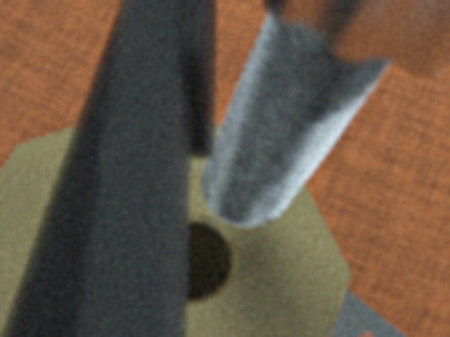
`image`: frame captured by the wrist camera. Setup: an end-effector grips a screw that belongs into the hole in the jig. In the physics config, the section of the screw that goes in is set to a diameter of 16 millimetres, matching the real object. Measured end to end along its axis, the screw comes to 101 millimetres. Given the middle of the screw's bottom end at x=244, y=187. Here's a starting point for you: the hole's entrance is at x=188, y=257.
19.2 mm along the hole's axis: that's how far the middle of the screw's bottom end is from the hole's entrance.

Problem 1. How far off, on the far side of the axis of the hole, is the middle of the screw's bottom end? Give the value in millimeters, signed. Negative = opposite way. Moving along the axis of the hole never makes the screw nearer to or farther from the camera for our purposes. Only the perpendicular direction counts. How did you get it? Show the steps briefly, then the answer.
Tip at x=244, y=187, hole at x=188, y=257
Gap along the axis ≈ 19.2 mm
Pushed straight in, it lands at x=245, y=224
Its miss has a component of 27.1 px further from the camera
Scale that way ≈ 4.76 px/mm
Offset = 27.1 / 4.76 = 5.7 mm
So: 5.7
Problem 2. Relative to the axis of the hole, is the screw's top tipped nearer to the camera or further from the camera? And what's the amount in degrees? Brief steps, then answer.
Tip at x=244, y=187
50 mm back along its center line: x=311, y=67
If it were straight, that would be at x=238, y=37
The difference has a component of 35.1 px nearer to the camera
At about 6.7 px/mm, that's 35.1 / 6.7 = 5.2 mm
Its top leans asin(5.2 / 50) = 6° that way, so its tip points further from the camera
So: 6° nearer
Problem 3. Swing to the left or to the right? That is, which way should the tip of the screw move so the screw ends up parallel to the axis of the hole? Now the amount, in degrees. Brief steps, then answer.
Tip at x=244, y=187
50 mm back along its center line: x=311, y=67
If it were straight, that would be at x=238, y=37
The difference has a component of 67.1 px to the right
At about 7.87 px/mm, that's 67.1 / 7.87 = 8.5 mm
Its top leans asin(8.5 / 50) = 10° that way, so its tip points to the left
So: 10° right
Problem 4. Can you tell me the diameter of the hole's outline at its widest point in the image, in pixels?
87
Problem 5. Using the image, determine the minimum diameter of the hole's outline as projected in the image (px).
79
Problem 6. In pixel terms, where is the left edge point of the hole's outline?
x=145, y=262
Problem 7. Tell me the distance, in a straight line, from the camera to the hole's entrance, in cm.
17.4 cm
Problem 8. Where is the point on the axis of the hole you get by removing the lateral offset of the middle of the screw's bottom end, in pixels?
x=181, y=224
